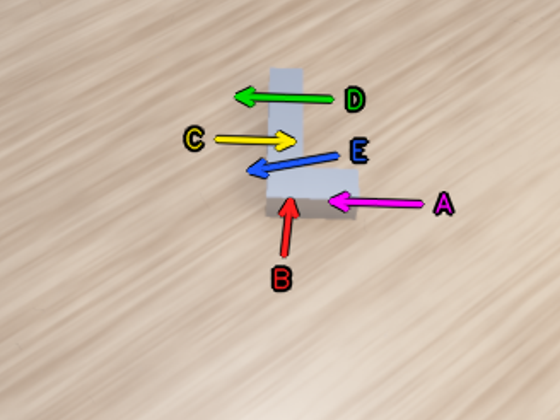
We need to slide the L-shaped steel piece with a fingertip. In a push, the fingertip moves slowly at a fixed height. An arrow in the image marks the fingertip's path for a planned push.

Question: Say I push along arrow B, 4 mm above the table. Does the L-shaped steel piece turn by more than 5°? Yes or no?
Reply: No

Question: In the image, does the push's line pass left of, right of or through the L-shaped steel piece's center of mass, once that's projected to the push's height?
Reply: Through it

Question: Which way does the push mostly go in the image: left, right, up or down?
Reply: up
